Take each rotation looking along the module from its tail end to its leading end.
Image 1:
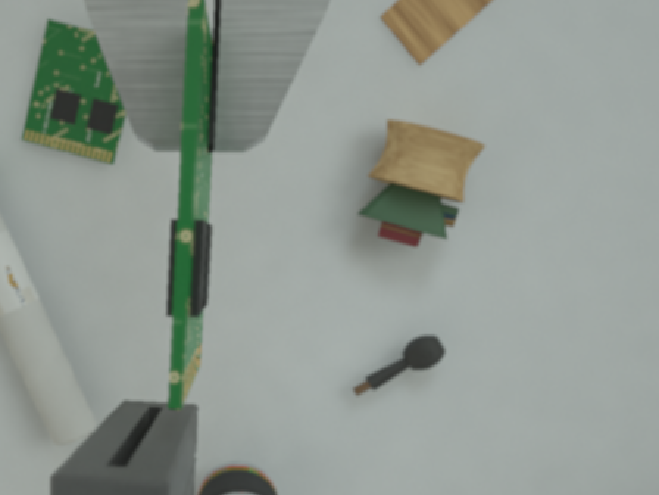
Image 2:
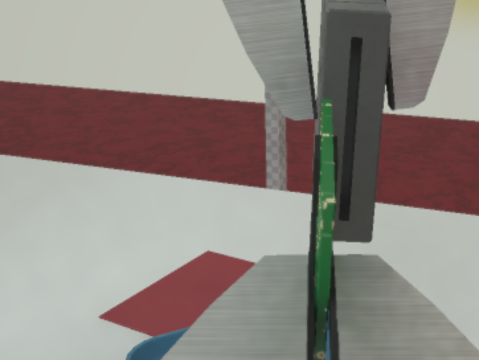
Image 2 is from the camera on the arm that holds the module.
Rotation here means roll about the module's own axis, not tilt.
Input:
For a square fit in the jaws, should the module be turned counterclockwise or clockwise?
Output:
counterclockwise

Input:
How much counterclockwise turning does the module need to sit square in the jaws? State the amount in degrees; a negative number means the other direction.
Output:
3
